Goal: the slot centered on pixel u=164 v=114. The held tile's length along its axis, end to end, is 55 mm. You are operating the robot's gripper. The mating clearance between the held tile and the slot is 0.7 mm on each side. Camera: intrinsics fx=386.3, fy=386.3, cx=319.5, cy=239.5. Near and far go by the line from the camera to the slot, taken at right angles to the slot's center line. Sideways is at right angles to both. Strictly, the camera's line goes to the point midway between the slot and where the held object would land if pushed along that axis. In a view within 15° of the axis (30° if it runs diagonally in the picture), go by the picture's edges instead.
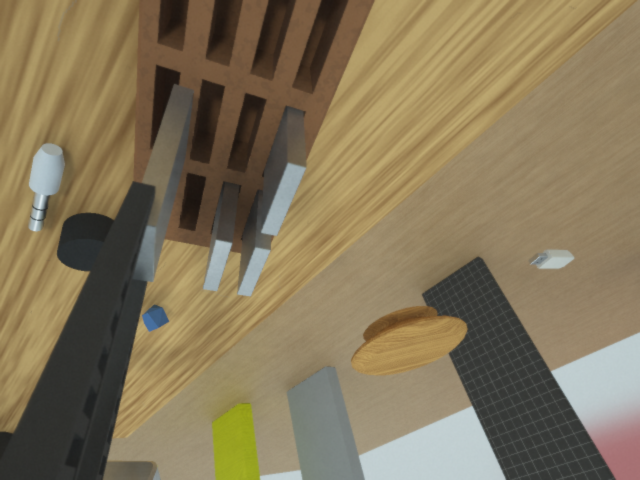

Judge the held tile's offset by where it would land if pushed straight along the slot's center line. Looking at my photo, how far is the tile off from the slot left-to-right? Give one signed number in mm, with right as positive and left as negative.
+6.2 mm

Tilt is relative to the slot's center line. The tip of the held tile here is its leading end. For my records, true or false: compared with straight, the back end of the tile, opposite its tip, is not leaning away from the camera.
False
